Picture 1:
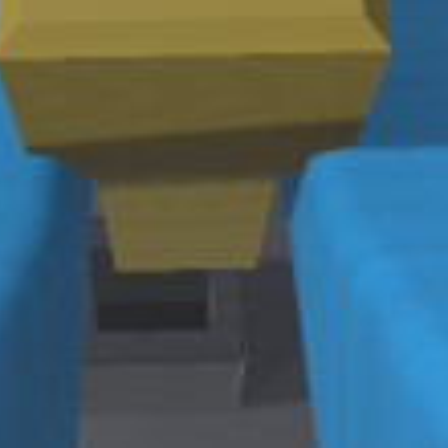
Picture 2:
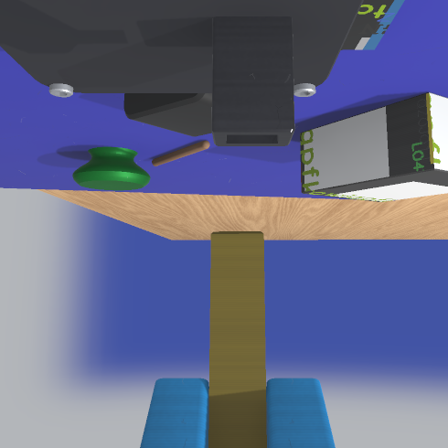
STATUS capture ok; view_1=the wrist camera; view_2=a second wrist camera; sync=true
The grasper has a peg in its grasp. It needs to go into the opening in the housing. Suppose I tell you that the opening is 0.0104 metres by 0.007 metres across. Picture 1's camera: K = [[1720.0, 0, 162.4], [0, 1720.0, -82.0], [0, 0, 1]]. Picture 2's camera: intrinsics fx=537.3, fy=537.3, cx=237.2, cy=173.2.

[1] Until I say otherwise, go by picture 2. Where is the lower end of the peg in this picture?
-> [237, 233]
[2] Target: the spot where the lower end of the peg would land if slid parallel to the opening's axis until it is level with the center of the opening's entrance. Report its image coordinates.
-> [237, 139]
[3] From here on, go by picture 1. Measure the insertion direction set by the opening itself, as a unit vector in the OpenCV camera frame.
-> [0.01, 0.43, 0.90]
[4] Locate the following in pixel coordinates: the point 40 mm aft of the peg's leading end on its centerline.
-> [185, 66]
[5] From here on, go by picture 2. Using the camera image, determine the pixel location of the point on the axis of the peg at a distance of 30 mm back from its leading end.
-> [237, 403]
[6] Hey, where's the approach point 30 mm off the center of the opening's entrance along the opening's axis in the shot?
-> [253, 296]
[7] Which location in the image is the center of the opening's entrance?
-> [252, 139]
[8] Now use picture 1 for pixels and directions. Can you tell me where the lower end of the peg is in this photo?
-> [184, 225]
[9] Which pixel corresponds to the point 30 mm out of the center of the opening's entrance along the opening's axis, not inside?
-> [139, 177]
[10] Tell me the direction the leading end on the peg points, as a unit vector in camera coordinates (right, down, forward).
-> [0.01, 0.36, 0.93]
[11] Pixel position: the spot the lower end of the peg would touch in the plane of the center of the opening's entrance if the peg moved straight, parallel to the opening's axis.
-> [184, 287]
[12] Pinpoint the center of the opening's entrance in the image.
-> [147, 287]
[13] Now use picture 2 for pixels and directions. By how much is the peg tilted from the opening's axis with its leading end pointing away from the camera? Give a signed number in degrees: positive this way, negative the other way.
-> 4
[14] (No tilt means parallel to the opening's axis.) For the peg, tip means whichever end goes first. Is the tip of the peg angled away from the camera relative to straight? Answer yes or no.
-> yes
